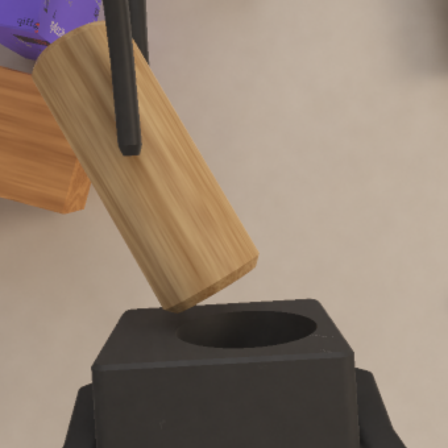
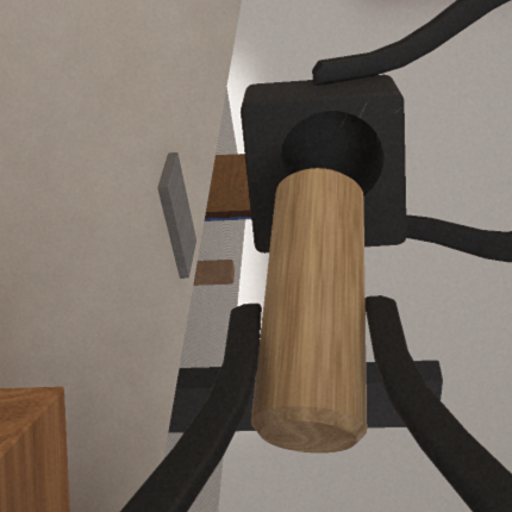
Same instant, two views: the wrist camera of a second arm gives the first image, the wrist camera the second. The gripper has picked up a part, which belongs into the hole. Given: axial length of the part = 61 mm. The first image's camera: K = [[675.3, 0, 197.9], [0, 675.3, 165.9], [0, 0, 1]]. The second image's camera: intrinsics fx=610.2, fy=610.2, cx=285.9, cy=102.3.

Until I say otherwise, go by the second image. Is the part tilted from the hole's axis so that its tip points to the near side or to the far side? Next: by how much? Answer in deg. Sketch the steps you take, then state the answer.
Tip at (319, 190)
50 mm back along its center line: (310, 379)
If it were straight, that would be at (330, 304)
The difference has a component of 91.0 px to the far side
At about 4.09 px/mm, that's 91.0 / 4.09 = 22.2 mm
Its rear end leans asin(22.2 / 50) = 26° that way, so its tip points to the near side
Final answer: 26° to the near side
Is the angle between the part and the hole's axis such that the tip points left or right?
right
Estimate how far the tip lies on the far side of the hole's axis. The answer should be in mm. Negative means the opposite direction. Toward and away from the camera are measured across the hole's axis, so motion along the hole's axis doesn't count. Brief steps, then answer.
The second image: tip at (319, 190), hole at (331, 160)
The first image: tip at (216, 289), hole at (245, 327)
Let g be the gap along the axis, d the offset away from the second image's camera, and s the offset to the right in the second image
s ≈ -4.3 mm
In the second image it looks 7.8 mm out along the axis: 0.4 g + 0.92 d + 0.03 s = 7.8
In the first image it looks 8.2 mm out along the axis: 0.97 g - 0.02 d - 0.25 s = 8.2
Solving: g = 7.5 mm, d = 5.4 mm
Final answer: 5.4
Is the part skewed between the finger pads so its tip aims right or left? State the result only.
right
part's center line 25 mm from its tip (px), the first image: (157, 188)
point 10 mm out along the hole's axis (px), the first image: (242, 279)
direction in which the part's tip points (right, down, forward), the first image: [0.51, 0.86, -0.10]
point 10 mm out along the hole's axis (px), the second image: (334, 174)
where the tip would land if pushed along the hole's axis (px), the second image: (318, 179)
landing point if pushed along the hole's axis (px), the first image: (218, 324)
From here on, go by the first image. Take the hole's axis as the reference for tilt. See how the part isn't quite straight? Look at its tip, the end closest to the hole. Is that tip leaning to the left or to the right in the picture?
Right
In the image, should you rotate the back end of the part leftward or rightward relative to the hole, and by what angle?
Rightward, 27°
